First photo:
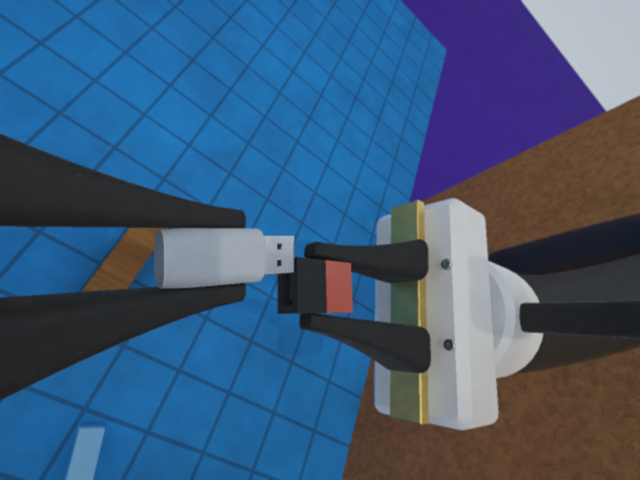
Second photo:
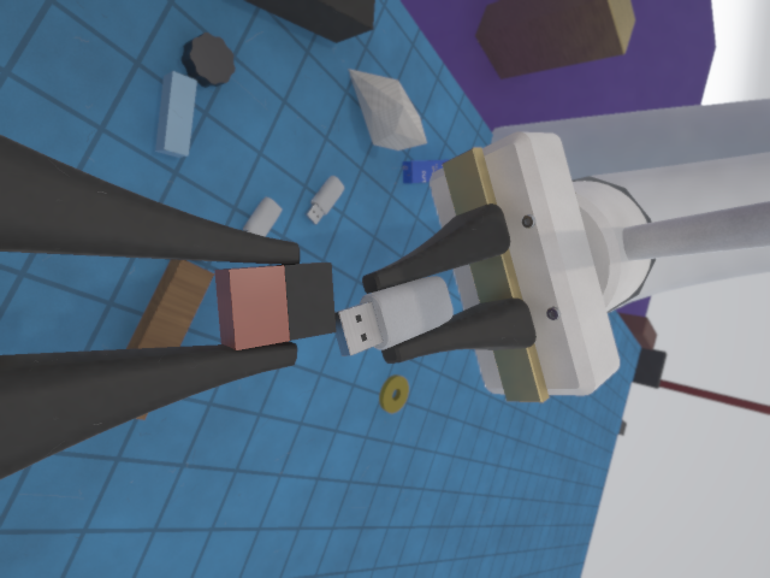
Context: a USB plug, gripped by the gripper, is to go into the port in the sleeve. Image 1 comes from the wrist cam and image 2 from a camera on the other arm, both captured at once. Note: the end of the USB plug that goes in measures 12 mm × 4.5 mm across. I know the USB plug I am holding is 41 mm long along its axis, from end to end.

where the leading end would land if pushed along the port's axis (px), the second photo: (334, 335)
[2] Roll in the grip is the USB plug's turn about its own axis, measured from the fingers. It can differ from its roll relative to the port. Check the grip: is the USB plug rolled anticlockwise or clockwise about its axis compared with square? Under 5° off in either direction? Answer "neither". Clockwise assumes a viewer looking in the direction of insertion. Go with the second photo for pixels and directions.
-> neither
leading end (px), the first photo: (290, 253)
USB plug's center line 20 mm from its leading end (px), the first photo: (233, 256)
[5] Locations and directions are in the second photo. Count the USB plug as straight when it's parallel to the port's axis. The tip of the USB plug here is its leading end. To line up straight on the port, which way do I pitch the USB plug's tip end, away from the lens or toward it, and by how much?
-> Away from the lens, 5°
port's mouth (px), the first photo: (287, 285)
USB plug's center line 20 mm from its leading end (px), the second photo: (393, 315)
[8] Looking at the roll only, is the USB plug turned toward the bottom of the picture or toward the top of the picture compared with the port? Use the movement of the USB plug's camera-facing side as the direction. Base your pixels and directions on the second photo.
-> up
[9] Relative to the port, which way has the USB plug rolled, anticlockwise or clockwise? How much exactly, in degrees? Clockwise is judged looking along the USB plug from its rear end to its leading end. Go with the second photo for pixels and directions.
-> clockwise, 11°
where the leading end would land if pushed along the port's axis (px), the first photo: (294, 254)
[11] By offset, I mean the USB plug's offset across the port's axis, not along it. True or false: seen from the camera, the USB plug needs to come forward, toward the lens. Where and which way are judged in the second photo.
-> False
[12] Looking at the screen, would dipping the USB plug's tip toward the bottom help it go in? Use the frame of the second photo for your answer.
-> No
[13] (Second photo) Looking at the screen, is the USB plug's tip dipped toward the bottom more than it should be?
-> Yes
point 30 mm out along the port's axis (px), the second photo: (409, 286)
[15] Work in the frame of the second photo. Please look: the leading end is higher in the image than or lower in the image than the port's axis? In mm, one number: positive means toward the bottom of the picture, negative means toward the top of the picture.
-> 10.6
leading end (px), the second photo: (339, 334)
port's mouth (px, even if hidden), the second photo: (323, 296)
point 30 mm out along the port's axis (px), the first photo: (202, 281)
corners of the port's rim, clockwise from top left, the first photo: (282, 267), (292, 265), (292, 304), (282, 305)
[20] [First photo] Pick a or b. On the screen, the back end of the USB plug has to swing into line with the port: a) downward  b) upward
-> b
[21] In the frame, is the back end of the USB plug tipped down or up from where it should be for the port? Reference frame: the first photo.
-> down
